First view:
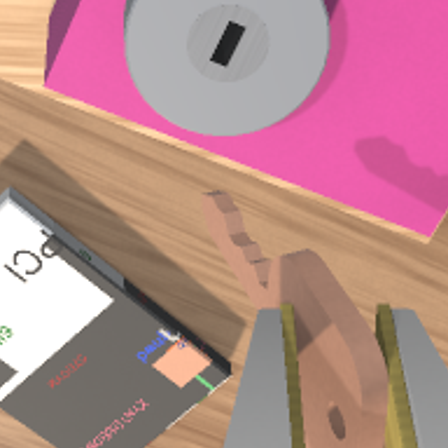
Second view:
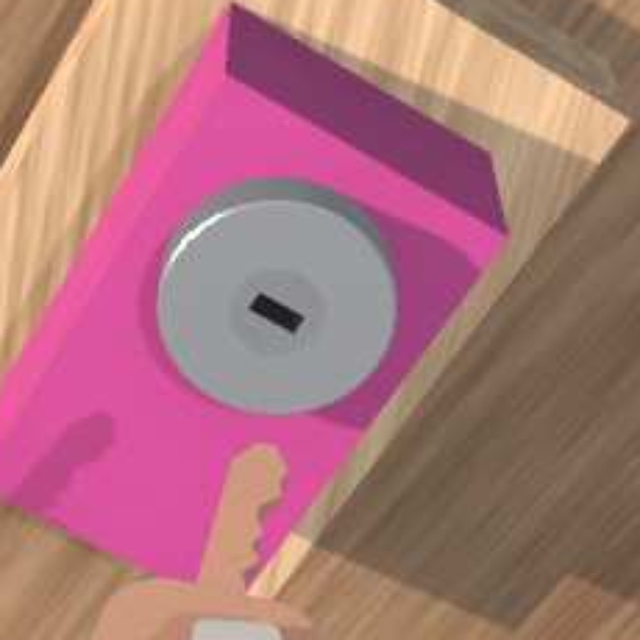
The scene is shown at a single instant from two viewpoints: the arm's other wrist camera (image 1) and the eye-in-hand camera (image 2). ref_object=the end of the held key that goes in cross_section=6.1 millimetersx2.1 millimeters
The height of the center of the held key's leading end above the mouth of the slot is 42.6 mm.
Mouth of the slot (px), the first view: [227, 44]
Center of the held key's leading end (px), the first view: [209, 198]
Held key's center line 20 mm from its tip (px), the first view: [278, 305]
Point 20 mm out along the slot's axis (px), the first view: [239, 104]
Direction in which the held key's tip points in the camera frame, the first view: [-0.39, -0.64, 0.66]
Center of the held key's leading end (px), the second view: [266, 450]
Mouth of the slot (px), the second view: [276, 313]
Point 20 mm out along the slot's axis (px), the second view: [275, 391]
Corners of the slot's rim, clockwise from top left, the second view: [259, 292], [305, 317], [293, 333], [248, 309]
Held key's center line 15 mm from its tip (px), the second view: [235, 560]
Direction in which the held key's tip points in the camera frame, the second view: [0.23, -0.77, 0.59]
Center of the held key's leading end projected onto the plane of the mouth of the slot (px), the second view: [270, 272]
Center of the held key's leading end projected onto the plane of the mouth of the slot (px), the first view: [190, 54]

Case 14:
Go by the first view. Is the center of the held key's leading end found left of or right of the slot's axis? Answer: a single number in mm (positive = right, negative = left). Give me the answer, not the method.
-6

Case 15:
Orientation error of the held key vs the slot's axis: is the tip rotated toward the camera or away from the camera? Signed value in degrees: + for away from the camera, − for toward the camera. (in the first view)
-13

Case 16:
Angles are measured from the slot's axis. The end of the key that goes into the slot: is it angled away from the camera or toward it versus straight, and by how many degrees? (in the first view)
Toward the camera, 13°

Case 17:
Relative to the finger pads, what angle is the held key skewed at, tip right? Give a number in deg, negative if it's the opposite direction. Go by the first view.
-23

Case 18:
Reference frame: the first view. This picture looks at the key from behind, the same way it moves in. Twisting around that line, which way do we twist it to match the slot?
Clockwise.
